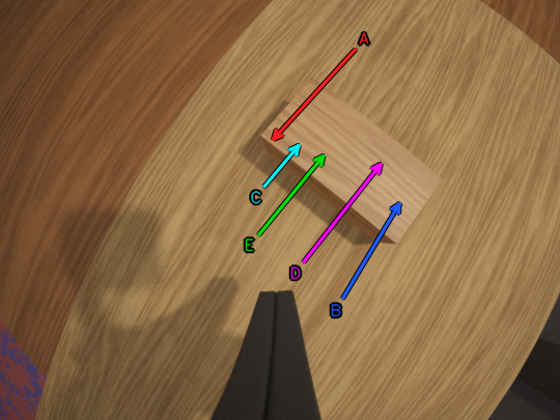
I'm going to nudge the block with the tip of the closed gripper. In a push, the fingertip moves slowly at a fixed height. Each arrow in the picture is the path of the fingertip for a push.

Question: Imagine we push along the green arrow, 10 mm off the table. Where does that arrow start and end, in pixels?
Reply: From [259, 234] to [323, 156]

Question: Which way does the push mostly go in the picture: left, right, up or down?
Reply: up

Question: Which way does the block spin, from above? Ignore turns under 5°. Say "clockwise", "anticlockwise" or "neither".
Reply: clockwise
